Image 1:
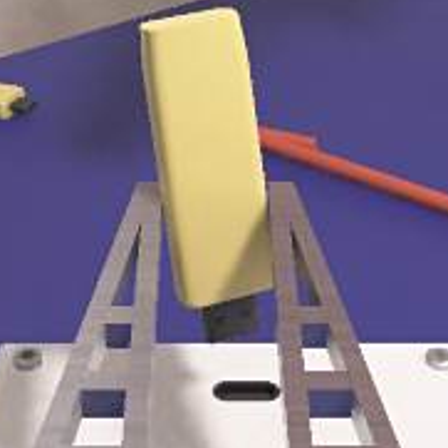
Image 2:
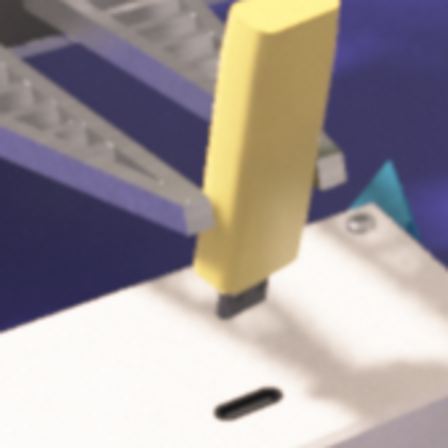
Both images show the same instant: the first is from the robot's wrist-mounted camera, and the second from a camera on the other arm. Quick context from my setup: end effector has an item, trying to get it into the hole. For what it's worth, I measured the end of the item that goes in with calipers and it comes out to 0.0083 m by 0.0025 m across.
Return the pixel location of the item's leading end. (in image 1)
(233,335)

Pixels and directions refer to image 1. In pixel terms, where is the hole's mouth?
(246,391)

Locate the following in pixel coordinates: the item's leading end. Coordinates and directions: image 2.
(240,306)

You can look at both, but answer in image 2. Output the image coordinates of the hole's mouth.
(248,403)

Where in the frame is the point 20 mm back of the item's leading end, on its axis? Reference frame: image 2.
(259,184)

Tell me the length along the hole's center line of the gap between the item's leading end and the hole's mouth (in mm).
12.7

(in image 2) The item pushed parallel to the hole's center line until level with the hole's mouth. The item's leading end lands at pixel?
(248,381)

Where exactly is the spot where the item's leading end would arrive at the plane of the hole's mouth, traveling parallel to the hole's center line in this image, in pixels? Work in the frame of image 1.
(232,410)

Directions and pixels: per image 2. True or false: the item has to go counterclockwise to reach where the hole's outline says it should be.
False.

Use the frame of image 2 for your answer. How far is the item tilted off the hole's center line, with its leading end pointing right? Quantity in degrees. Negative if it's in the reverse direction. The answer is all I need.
-11

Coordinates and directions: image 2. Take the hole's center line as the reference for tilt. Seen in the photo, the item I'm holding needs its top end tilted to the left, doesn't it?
Yes

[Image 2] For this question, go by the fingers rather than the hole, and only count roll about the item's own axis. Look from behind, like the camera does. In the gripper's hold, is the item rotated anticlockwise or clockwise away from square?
It's rotated anticlockwise by 15 degrees.

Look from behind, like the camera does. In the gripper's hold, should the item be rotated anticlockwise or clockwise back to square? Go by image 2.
It should be rotated clockwise by 15 degrees.

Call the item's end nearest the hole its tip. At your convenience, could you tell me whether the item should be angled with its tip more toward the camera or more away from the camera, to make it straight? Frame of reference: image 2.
Toward

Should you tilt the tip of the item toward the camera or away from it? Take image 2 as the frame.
toward

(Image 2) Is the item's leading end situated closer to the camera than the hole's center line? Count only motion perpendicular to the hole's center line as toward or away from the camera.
No

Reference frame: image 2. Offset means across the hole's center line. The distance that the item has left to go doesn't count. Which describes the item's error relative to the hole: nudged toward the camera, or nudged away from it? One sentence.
It's nudged away from the camera.

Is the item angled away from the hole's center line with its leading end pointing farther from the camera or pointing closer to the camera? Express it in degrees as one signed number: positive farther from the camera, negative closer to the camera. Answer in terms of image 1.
-8

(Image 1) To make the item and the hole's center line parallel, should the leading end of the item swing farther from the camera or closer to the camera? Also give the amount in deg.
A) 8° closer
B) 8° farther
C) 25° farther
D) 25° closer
B

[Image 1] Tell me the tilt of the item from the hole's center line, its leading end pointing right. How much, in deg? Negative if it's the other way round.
8

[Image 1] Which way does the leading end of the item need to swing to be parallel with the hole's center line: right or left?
Left
